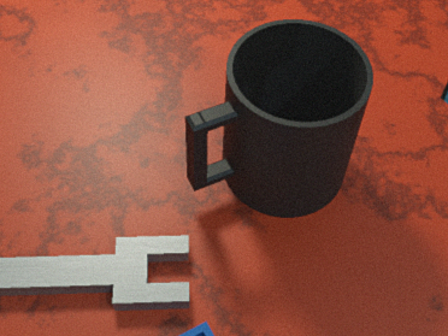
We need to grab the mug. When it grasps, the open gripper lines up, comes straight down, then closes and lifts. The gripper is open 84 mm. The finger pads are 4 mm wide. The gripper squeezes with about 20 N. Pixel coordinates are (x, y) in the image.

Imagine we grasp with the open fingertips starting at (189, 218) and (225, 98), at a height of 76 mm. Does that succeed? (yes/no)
no
